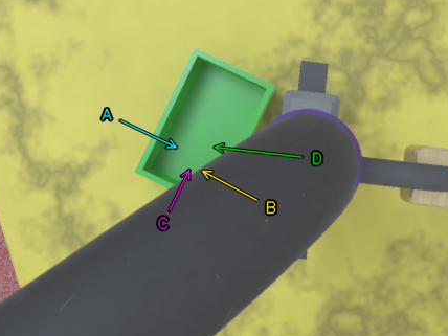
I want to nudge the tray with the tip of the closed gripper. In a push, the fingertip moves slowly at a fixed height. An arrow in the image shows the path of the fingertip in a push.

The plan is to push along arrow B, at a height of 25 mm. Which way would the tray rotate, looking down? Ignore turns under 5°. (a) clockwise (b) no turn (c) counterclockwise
a
